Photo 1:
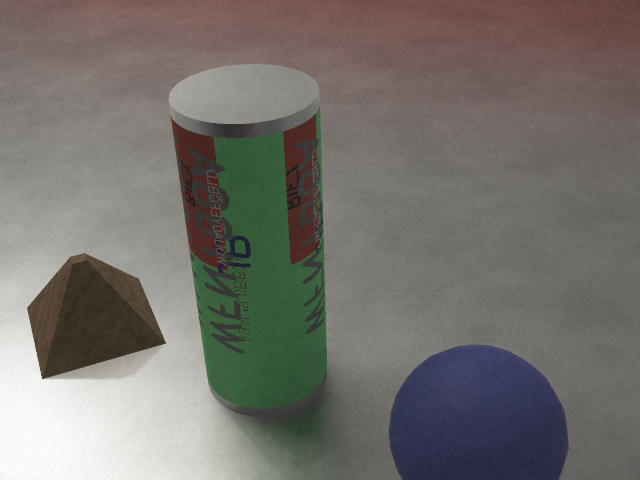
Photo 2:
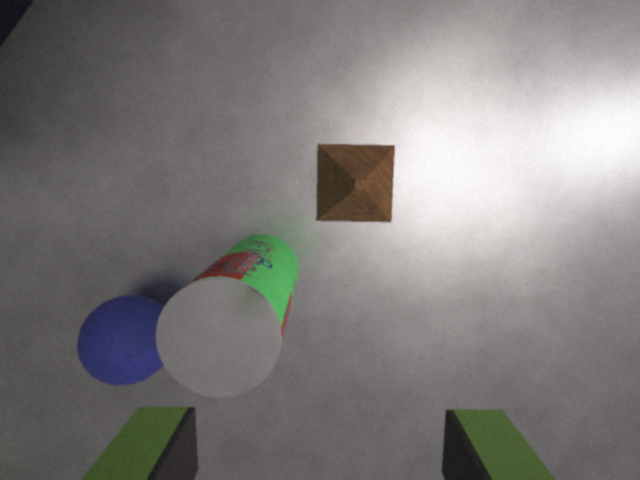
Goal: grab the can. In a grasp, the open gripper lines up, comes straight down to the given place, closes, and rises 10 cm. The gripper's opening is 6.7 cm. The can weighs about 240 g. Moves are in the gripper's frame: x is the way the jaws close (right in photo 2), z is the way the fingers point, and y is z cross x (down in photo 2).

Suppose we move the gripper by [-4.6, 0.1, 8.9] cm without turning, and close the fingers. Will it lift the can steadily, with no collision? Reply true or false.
true

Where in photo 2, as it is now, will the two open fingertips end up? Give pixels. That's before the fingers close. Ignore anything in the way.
[162, 320] and [296, 321]

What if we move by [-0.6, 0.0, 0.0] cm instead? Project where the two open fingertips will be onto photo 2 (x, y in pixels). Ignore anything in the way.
[177, 437] and [422, 440]

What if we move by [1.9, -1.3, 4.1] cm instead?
[282, 335] and [463, 336]
